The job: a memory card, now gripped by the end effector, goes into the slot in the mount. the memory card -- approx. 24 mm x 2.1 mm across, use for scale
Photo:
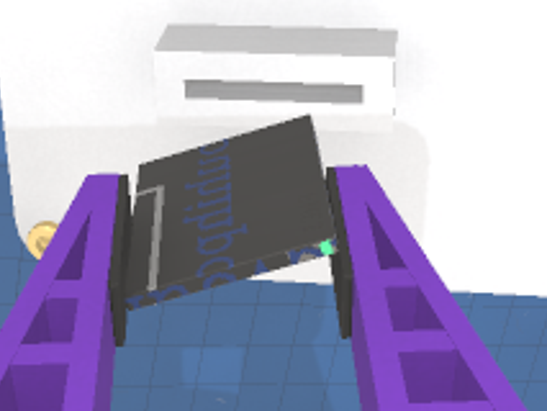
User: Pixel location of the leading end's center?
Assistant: (226, 145)
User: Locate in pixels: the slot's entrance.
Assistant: (272, 91)
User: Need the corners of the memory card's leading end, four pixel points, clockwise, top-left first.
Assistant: (139, 163), (310, 113), (314, 126), (144, 177)
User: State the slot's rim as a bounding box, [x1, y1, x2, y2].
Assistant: [184, 79, 363, 104]
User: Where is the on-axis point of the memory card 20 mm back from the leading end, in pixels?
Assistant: (228, 219)
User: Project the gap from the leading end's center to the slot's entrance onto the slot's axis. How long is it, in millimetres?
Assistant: 8 mm
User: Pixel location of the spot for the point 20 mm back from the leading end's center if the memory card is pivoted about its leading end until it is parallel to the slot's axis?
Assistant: (200, 221)
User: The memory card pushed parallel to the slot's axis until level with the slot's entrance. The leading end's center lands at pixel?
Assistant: (235, 118)
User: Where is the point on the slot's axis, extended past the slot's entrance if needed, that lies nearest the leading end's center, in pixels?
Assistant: (265, 117)
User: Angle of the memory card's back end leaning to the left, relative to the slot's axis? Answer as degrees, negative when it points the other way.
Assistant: -9
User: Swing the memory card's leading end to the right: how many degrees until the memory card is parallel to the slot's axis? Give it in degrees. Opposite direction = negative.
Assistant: 9
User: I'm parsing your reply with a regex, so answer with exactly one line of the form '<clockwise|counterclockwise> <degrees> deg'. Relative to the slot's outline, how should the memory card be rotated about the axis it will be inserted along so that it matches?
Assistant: clockwise 16 deg
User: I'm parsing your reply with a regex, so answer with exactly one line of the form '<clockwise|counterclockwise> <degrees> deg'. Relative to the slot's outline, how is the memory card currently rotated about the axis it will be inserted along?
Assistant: counterclockwise 16 deg
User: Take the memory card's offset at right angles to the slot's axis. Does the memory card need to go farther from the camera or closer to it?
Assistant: Closer to the camera, by 6 mm.
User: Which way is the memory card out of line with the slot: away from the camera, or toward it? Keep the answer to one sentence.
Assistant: It is out of line away from the camera.
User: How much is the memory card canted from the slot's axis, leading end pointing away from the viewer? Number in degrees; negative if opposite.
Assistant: 4
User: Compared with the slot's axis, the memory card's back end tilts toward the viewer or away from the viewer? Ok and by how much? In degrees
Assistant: 4° toward
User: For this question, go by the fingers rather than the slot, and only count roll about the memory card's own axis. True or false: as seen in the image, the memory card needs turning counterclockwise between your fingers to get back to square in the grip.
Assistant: False
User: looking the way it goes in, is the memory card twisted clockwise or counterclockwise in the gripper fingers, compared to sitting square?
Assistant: counterclockwise
